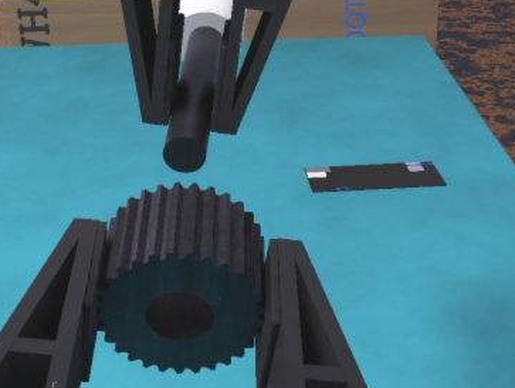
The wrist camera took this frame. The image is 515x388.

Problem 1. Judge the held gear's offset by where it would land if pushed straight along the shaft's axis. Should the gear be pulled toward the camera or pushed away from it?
pushed
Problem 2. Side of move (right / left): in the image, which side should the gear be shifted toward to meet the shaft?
Left
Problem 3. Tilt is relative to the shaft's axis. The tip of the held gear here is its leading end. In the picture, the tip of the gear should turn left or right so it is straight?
right
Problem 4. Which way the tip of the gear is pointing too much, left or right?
It points too much to the left.
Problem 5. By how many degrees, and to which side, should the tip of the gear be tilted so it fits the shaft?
4° to the right
